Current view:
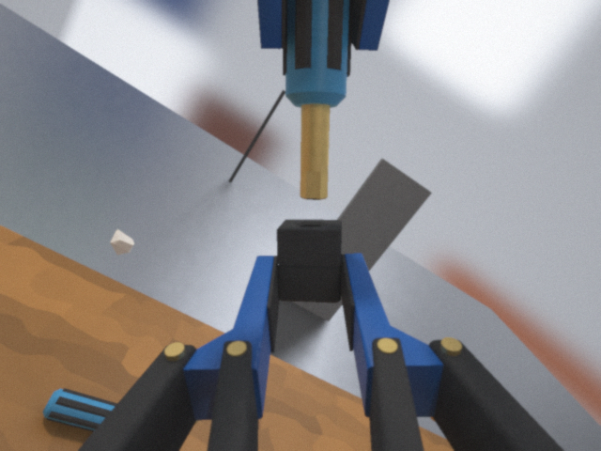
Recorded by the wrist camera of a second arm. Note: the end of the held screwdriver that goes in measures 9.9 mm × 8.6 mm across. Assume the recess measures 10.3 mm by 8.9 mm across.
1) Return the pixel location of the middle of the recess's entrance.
x=310, y=224

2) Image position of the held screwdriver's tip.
x=313, y=198

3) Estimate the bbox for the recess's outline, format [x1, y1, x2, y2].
[298, 221, 323, 226]

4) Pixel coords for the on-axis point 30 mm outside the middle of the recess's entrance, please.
x=310, y=142

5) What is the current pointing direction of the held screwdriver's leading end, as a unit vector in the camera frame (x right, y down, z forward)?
[-0.01, 0.98, 0.20]

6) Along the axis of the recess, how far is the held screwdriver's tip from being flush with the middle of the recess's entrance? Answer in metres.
0.0099 m

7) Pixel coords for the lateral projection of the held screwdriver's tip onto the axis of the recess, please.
x=310, y=197

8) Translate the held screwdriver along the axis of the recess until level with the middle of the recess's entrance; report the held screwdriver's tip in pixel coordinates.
x=313, y=225

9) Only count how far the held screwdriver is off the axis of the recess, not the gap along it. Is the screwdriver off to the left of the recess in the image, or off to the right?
It's off to the right.

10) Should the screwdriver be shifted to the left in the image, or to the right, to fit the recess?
It should be shifted to the left.

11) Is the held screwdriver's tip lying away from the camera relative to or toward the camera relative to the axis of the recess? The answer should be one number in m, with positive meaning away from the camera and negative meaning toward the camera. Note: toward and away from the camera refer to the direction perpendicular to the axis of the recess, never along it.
-0.0029

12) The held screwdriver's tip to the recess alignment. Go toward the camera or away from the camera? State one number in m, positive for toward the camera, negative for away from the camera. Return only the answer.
-0.0029

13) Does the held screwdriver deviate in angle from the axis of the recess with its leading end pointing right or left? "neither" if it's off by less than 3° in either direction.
neither

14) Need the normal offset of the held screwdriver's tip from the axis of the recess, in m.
0.0030 m
